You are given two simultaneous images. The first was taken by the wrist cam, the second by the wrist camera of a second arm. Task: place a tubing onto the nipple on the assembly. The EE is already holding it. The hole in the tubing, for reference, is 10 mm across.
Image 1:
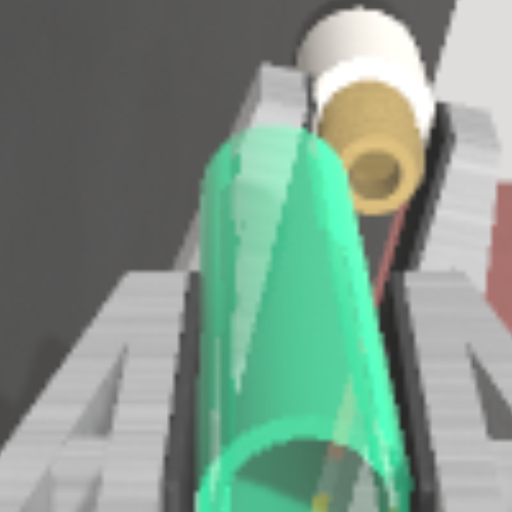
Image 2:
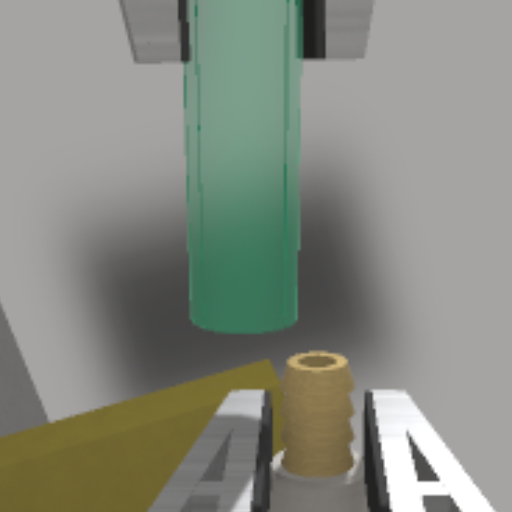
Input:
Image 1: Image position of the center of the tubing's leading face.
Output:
(275, 194)
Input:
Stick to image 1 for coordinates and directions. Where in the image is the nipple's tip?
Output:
(375, 175)
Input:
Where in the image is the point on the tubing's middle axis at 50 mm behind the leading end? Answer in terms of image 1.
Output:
(301, 472)
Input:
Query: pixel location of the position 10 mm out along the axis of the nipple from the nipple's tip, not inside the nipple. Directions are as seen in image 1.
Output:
(381, 214)
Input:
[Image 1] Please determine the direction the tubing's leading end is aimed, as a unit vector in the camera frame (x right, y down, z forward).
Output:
[0.00, -0.45, 0.89]
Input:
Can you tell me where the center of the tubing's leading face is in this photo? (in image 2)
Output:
(244, 320)
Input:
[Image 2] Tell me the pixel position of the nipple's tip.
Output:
(317, 361)
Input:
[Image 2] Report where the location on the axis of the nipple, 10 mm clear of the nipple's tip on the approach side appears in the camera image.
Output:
(316, 283)
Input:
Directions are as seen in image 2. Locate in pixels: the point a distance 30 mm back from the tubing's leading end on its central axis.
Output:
(242, 54)
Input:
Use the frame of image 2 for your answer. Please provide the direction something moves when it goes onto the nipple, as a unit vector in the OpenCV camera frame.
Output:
[0.01, 0.92, 0.39]
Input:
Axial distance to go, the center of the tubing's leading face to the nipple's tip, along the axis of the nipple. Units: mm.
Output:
5.9 mm
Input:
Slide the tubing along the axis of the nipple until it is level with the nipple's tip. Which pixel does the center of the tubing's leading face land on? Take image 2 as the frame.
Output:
(245, 365)
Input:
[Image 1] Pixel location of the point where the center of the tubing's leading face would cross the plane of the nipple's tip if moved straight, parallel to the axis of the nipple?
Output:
(274, 172)
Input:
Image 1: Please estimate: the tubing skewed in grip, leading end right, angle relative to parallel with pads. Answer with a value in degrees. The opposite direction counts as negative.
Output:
-2
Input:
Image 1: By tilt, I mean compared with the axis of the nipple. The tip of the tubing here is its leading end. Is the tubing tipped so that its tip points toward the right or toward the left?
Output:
Its tip points toward the left.
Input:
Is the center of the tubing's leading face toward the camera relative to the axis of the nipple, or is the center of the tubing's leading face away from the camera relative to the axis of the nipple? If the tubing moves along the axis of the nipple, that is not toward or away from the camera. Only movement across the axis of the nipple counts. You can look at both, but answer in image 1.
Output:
Toward
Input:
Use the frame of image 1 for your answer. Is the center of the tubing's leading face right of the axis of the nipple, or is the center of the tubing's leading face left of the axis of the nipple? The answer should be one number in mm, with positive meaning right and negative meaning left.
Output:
-9.0
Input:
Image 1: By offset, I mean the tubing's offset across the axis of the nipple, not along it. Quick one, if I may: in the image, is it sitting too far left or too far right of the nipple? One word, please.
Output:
left
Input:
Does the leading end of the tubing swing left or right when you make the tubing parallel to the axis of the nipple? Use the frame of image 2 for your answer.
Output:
Right
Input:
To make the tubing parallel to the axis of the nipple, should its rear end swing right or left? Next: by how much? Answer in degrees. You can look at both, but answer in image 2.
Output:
Left, 2°
